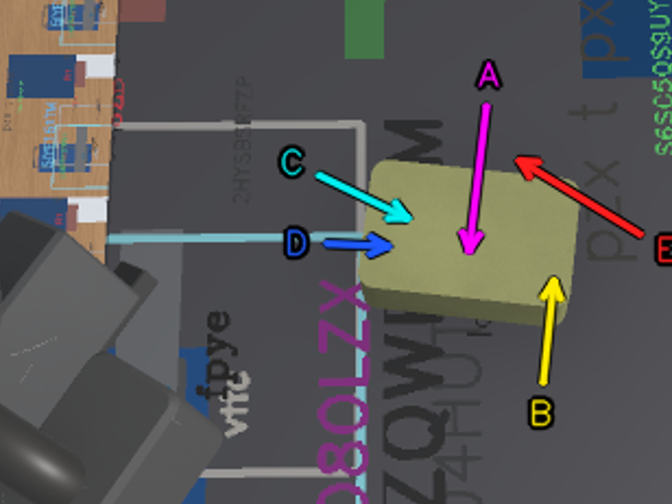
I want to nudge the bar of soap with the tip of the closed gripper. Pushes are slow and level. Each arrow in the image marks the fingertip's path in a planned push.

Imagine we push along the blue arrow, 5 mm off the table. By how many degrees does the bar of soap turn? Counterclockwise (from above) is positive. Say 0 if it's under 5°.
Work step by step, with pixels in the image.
The push goes from [326, 243] to [387, 246].
In the image, it goes mostly right.
The center of mass is at [469, 244]. Projected to the push's height, it's at [469, 251].
The push's line passes through the center of mass.
Pushing right, through the center of mass, slides it with almost no turn.
Answer: 0
